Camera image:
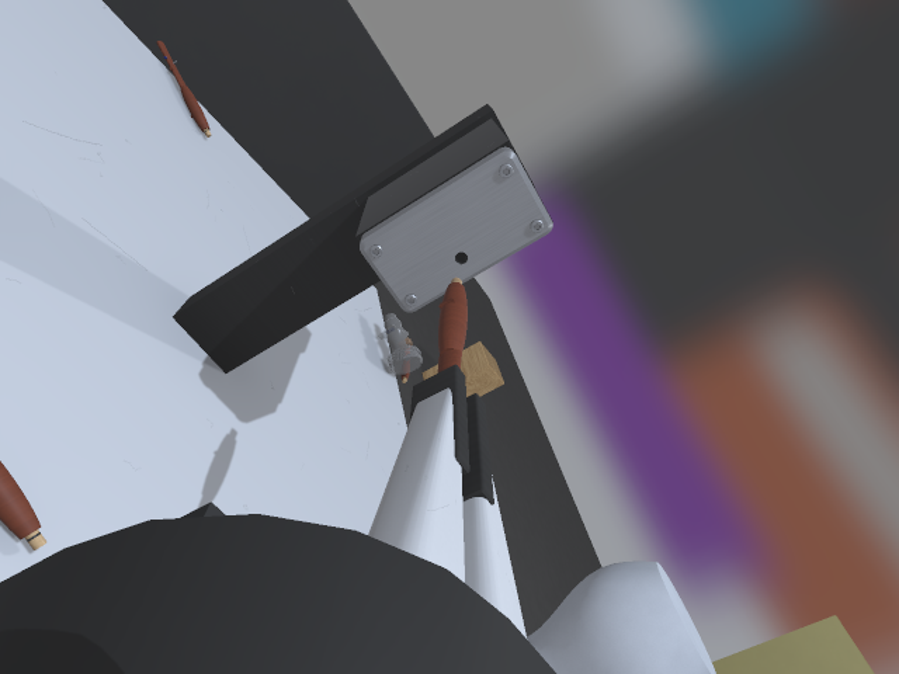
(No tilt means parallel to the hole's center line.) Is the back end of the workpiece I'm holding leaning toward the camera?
No.
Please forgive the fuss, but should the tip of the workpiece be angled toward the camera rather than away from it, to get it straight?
No
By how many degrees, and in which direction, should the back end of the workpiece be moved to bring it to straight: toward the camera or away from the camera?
7°, toward the camera
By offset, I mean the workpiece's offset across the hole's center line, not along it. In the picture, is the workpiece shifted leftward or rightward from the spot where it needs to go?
It's shifted leftward.
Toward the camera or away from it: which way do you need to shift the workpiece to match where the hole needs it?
Toward
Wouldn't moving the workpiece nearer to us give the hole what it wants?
Yes
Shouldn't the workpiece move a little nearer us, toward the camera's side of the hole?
Yes
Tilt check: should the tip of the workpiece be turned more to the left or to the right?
left
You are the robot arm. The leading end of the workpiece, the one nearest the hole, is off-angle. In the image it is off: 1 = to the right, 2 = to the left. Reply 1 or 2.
1
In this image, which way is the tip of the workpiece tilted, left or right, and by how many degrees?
Right, 7 degrees
